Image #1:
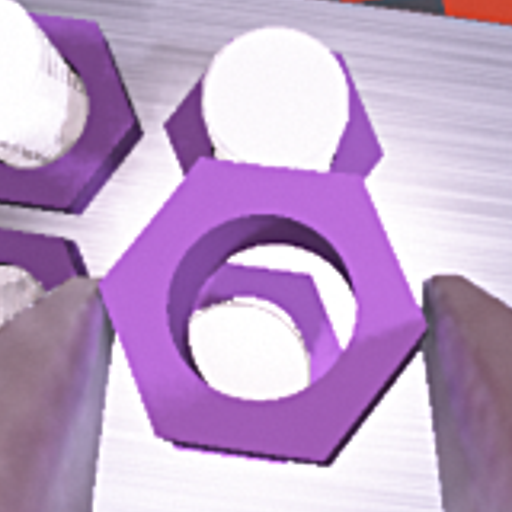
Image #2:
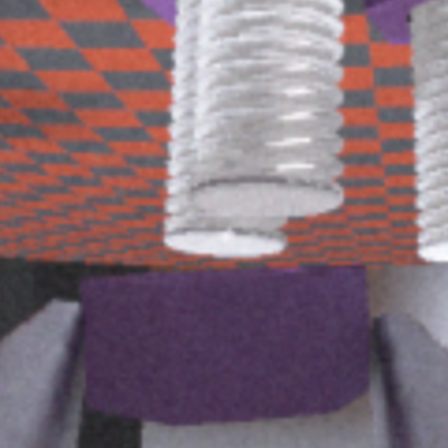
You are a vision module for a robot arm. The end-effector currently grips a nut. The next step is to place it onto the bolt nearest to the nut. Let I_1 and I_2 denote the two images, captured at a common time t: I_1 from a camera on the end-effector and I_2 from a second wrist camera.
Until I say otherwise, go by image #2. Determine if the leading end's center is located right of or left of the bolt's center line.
Left

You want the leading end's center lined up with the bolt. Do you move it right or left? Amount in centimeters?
Right, 0.39 cm

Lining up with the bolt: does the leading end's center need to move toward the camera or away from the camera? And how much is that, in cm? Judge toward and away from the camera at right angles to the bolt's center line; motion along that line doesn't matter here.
Toward, 0.50 cm

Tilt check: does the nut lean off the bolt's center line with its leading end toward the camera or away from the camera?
Toward

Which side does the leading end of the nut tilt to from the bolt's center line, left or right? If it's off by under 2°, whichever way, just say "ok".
Left
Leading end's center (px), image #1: (273, 328)
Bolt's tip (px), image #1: (236, 376)
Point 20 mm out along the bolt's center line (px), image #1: (231, 388)
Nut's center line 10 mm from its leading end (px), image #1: (264, 312)
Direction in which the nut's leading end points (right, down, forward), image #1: [0.12, 0.30, 0.95]
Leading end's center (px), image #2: (225, 274)
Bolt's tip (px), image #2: (266, 203)
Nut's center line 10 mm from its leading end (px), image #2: (231, 367)
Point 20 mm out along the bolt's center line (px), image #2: (261, 400)
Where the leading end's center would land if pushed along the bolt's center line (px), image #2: (227, 211)
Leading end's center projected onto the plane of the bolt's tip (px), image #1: (273, 327)

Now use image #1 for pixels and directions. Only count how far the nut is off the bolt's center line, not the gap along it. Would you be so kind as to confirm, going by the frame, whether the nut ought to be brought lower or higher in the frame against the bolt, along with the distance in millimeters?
Lower, 5.0 mm

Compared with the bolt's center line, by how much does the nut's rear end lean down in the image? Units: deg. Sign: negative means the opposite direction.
-10

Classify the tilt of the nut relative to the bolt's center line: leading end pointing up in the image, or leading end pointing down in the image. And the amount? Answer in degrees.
Down, 10°
